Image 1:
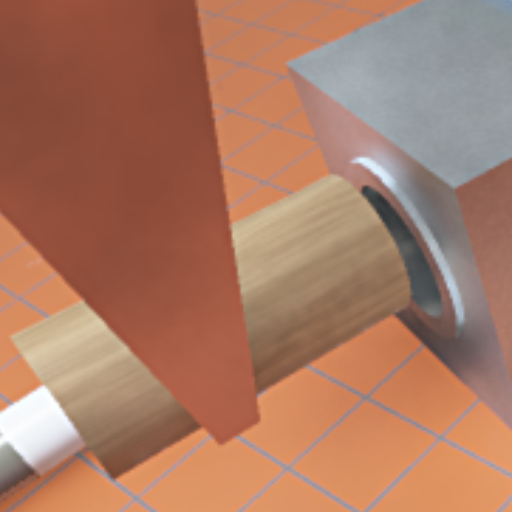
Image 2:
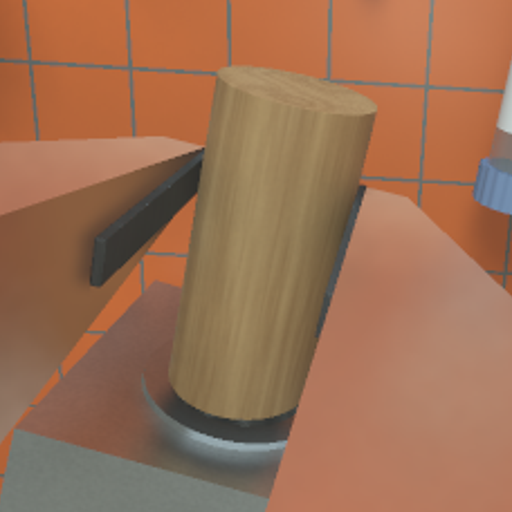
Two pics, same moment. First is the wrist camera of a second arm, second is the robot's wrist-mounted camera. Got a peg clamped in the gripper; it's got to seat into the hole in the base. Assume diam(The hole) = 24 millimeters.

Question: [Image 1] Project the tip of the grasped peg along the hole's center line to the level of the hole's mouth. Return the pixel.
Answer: (391, 229)
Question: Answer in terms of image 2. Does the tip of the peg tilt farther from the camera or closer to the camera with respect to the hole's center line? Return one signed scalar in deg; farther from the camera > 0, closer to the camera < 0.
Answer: 2
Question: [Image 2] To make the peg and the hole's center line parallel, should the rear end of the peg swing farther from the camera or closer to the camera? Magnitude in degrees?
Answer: Farther, 2°
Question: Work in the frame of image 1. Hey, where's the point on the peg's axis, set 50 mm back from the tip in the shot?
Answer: (64, 409)
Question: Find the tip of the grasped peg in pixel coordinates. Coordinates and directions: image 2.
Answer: (241, 373)
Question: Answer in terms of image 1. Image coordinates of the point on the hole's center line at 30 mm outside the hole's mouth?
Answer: (235, 345)
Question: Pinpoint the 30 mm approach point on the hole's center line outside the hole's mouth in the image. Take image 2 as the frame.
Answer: (286, 231)
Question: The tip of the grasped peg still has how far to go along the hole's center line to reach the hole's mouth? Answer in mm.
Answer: 5 mm
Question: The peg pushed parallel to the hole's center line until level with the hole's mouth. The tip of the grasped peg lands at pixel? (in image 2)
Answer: (234, 396)
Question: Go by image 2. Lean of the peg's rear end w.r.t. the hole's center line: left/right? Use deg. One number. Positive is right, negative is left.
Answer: -5
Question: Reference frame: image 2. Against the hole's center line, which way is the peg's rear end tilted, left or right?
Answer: Left
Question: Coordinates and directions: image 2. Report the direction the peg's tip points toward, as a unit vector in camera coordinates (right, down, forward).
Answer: [-0.25, 0.92, 0.31]
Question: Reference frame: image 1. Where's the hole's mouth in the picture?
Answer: (401, 253)
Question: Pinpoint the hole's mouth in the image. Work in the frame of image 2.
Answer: (240, 381)
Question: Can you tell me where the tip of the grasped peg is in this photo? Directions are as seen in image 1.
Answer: (366, 243)
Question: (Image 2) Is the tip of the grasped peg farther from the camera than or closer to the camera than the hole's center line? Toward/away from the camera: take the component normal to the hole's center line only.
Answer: Closer
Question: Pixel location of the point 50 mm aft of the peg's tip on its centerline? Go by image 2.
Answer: (299, 90)
